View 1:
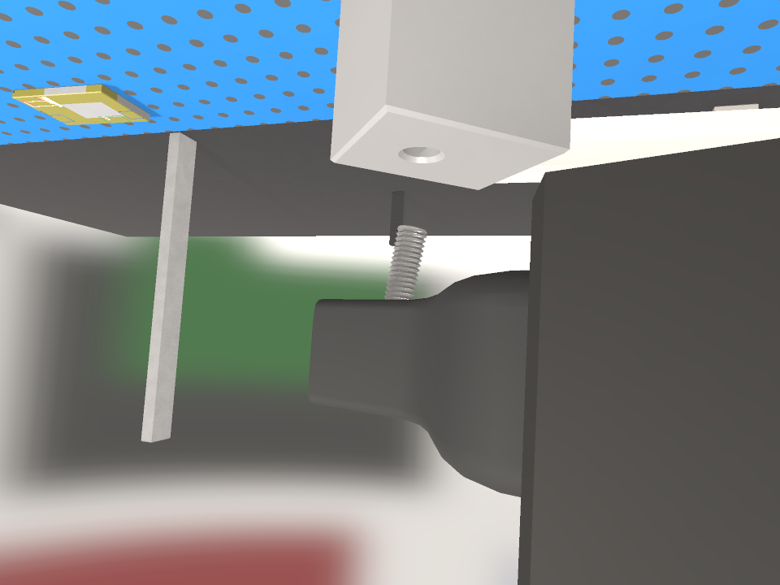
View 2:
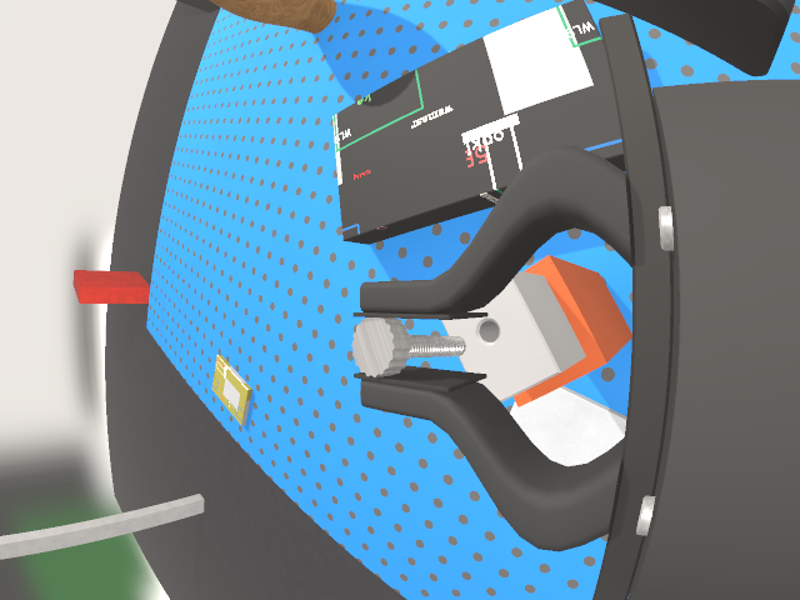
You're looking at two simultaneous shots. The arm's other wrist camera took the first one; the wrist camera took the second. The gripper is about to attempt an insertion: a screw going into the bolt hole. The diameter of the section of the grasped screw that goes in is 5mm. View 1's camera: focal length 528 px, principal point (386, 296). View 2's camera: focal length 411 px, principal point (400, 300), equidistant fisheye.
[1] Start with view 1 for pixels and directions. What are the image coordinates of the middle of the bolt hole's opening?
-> (421, 155)

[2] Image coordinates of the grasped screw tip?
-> (412, 229)

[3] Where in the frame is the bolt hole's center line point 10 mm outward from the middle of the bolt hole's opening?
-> (417, 218)

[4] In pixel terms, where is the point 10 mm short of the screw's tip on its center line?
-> (400, 289)

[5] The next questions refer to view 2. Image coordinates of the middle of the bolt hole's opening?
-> (488, 331)

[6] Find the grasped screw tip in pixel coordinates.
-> (458, 346)

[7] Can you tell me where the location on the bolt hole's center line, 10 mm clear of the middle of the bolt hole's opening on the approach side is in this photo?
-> (470, 334)

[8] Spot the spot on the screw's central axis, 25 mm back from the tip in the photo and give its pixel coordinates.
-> (383, 346)

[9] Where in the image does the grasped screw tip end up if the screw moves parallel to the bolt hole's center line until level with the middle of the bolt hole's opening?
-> (478, 342)

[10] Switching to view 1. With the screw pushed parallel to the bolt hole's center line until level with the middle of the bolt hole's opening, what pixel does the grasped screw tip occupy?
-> (416, 163)

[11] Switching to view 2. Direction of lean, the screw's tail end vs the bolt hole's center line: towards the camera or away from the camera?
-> Away

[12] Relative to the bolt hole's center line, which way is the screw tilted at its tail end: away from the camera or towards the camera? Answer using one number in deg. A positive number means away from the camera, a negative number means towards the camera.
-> +5

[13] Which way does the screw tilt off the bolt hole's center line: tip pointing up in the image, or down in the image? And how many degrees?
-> Down, 6°

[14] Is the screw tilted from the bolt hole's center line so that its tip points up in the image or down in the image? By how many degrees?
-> Down, 6°

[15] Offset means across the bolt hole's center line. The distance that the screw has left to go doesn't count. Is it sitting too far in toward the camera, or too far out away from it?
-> Too far out away from it

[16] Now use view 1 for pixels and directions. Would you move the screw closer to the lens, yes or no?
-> Yes
